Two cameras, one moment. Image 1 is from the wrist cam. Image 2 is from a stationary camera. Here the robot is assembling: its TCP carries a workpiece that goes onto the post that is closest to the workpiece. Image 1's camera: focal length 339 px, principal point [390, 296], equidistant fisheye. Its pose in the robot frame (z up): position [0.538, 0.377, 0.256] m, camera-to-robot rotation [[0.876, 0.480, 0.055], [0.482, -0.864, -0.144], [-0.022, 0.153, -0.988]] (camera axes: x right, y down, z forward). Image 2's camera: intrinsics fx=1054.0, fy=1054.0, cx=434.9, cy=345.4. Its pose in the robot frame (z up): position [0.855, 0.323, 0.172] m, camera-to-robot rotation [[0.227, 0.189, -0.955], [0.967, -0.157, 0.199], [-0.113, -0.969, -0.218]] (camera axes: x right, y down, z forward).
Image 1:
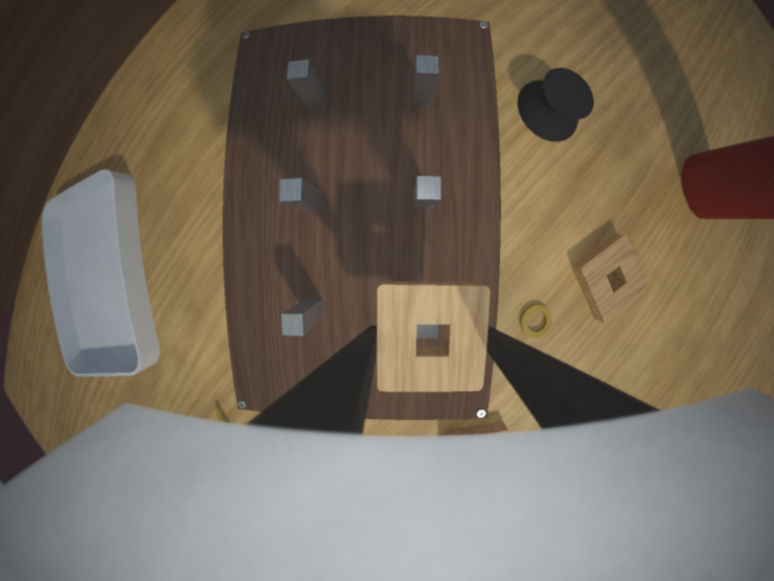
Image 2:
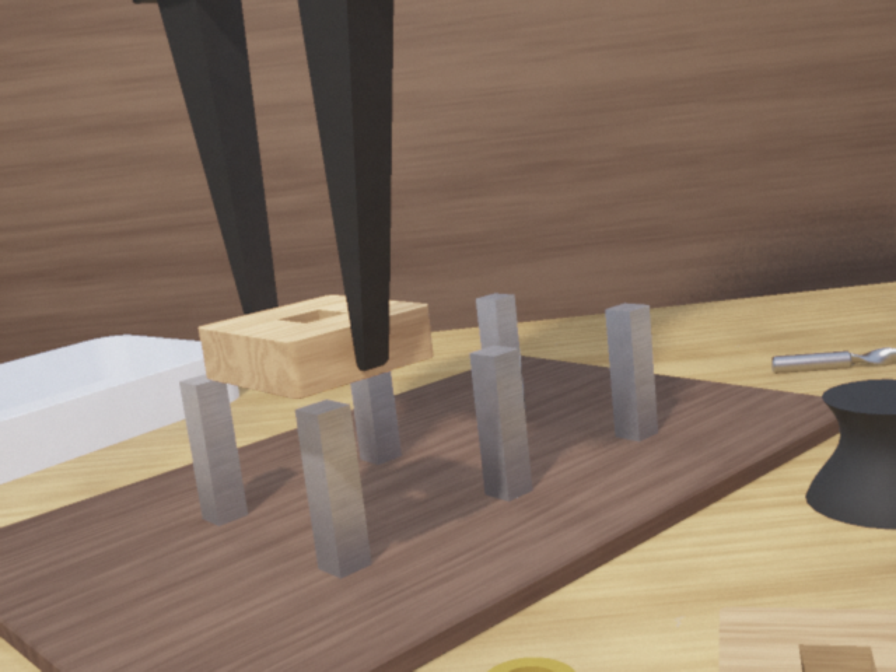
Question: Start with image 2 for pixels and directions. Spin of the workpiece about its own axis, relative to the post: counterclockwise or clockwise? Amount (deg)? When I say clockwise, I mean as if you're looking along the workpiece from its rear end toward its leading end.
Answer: 0°
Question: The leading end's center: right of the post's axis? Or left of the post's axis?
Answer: Right
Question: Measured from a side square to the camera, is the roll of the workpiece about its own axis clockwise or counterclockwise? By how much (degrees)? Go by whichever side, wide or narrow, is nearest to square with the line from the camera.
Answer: Counterclockwise, 34°
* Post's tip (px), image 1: [426, 327]
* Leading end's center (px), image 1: [429, 332]
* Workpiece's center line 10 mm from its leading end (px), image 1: [432, 337]
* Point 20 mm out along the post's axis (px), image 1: [430, 338]
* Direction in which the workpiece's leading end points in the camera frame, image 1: [0.02, -0.15, 0.99]
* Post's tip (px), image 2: [322, 406]
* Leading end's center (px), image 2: [319, 367]
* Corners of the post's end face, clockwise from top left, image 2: [294, 409], [326, 399], [350, 404], [317, 415]
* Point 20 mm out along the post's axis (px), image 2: [312, 337]
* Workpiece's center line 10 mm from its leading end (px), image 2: [314, 332]
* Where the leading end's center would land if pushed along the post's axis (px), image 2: [324, 406]
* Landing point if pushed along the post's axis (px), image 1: [427, 326]
